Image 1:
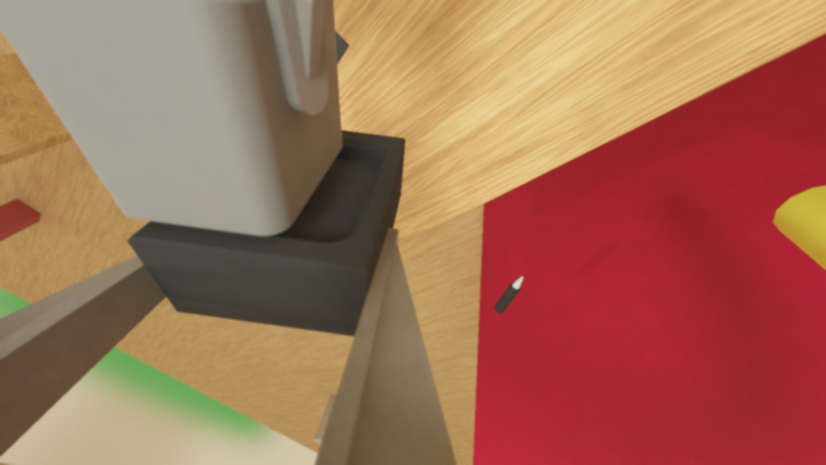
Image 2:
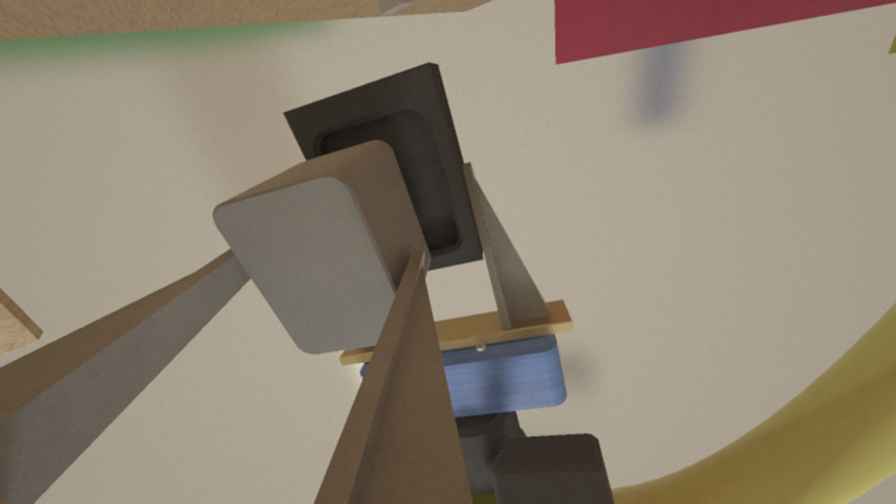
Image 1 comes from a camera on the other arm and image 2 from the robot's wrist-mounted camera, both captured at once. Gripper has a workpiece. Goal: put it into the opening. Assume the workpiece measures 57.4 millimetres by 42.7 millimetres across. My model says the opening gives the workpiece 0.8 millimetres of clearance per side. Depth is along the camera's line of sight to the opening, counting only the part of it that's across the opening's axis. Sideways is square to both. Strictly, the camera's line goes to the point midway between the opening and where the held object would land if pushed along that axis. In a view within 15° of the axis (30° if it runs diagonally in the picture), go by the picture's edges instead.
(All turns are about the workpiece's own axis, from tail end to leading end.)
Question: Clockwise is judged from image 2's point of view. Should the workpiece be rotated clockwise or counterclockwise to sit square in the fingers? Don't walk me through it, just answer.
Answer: clockwise

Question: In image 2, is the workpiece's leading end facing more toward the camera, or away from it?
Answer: away
